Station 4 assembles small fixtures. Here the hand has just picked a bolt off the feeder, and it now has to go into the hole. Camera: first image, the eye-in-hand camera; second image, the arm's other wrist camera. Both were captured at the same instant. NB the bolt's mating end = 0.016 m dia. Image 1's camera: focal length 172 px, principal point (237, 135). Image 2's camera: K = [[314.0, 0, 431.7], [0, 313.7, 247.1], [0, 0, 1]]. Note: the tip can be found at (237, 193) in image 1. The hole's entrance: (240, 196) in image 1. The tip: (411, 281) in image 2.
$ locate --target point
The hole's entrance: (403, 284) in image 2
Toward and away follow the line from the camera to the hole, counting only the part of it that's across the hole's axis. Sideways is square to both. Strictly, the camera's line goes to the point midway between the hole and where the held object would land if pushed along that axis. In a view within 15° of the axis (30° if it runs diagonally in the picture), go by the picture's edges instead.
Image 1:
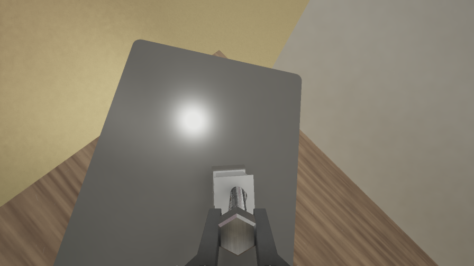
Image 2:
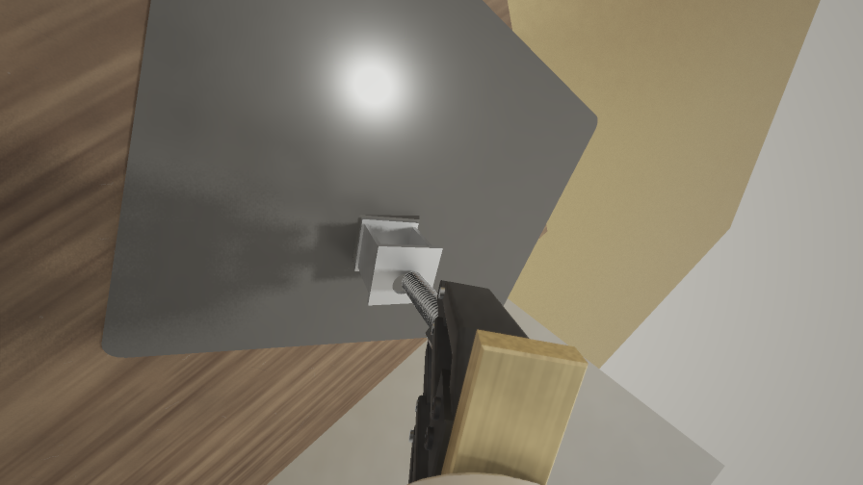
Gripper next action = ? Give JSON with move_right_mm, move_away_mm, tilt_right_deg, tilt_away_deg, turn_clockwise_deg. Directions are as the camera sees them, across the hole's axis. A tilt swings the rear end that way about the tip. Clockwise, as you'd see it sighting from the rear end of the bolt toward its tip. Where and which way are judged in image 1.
{"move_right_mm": 0.6, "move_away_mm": 5.8, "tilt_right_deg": 10, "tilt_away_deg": 1, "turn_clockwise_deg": 0}
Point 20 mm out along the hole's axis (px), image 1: (243, 202)
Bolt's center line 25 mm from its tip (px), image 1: (237, 202)
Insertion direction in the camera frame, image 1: [-0.16, 0.06, 0.99]
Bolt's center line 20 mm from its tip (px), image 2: (421, 293)
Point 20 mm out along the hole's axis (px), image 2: (413, 300)
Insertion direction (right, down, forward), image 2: [-0.39, -0.44, 0.81]
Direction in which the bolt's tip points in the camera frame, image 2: [-0.35, -0.28, 0.89]
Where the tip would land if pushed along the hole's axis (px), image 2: (411, 280)
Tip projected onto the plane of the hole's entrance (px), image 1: (237, 192)
